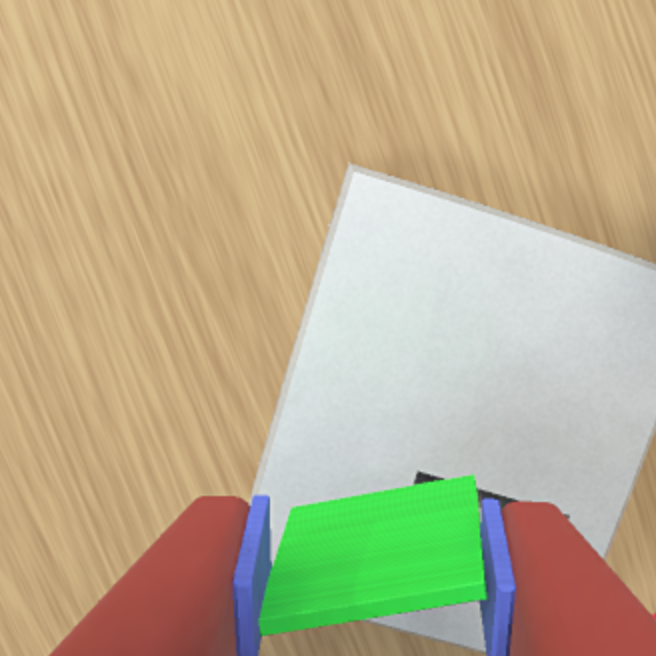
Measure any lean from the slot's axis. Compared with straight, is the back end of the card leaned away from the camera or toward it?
Away from the camera
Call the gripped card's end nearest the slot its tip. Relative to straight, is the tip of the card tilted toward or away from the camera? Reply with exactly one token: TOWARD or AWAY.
TOWARD
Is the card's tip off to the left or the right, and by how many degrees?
The right, 5°
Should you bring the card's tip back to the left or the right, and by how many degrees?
The left, 5°
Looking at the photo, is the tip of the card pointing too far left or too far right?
It's pointing too far right.
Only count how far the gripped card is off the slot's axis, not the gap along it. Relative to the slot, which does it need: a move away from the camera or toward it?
away
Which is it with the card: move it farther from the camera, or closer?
Move it farther from the camera, 13.0 mm.
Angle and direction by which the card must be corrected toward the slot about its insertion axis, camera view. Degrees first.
29° clockwise
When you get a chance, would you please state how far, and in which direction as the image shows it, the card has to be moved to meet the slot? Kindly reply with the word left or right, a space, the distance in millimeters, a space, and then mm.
right 14.3 mm
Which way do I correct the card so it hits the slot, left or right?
right
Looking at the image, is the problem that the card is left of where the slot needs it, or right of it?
It's left of it.
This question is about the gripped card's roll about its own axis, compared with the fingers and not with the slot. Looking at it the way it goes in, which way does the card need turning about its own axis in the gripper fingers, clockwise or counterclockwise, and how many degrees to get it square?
13° clockwise
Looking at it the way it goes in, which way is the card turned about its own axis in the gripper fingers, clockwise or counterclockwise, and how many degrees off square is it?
13° counterclockwise
